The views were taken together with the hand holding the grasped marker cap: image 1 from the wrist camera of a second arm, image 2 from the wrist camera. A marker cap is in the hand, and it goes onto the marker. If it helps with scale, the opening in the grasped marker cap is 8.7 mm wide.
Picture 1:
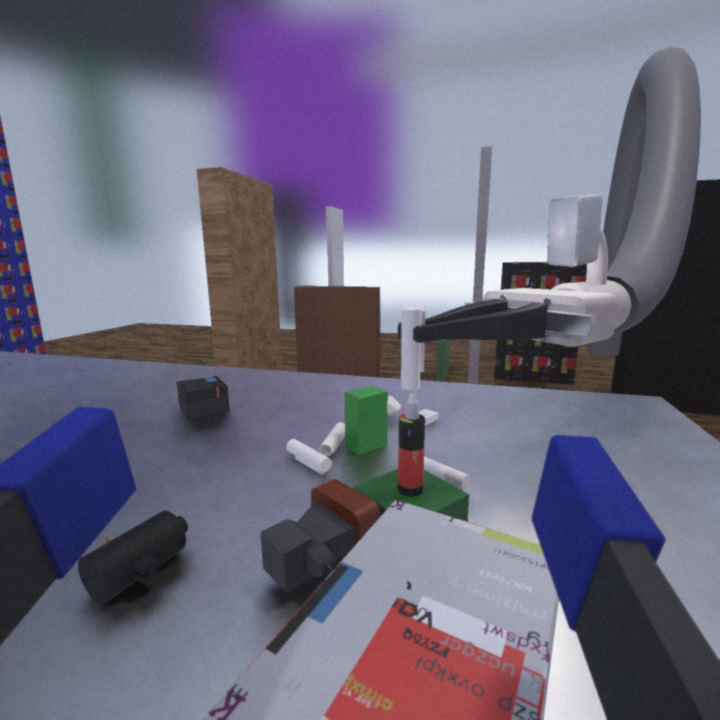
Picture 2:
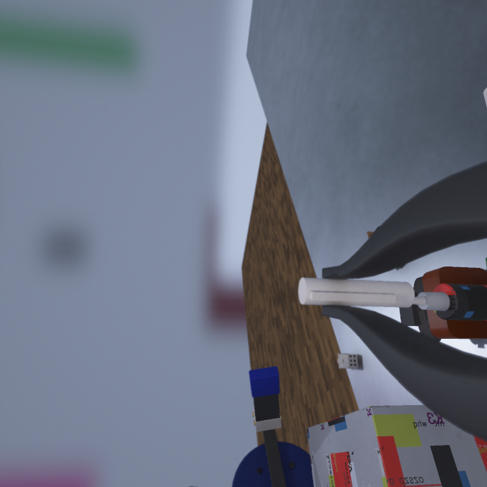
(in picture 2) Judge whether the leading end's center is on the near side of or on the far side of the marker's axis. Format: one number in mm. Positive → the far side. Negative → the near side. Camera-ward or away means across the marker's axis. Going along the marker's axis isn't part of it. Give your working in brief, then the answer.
Picture 2: leading end at (407, 294), marker at (408, 300)
Picture 1: leading end at (410, 388), marker at (412, 390)
Let g be the gap along the axis, d the offset away from picture 2's camera, and s the offset downward in picture 2
s ≈ -2.4 mm
In picture 2 it looks 0.6 mm out along the axis: 0.83 g + 0.56 d + 0.01 s = 0.6
In picture 1 it looks 1.5 mm out along the axis: 0.95 g - 0.2 d - 0.23 s = 1.5
Solving: g = 0.9 mm, d = -0.3 mm
Final answer: -0.3
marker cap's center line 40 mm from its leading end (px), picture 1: (411, 318)
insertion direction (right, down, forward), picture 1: [0.01, 0.97, 0.24]
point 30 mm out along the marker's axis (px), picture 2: (340, 298)
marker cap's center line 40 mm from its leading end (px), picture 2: (315, 291)
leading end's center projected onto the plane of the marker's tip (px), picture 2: (409, 294)
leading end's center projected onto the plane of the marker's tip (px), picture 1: (410, 389)
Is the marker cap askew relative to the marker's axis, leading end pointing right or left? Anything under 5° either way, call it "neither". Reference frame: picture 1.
neither
